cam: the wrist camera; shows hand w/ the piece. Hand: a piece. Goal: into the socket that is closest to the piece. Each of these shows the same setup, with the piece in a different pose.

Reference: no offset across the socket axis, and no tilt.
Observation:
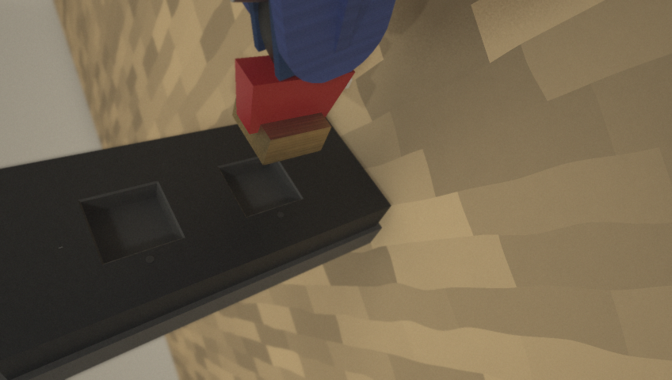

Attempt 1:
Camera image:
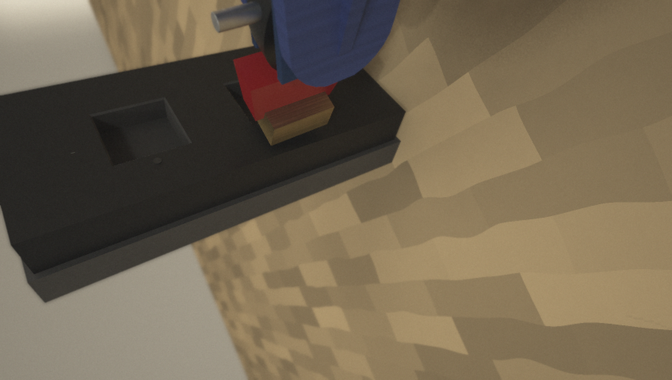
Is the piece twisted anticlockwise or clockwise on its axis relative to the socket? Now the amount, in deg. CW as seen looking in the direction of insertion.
0°
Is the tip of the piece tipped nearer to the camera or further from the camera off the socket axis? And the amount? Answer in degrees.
further, 17°
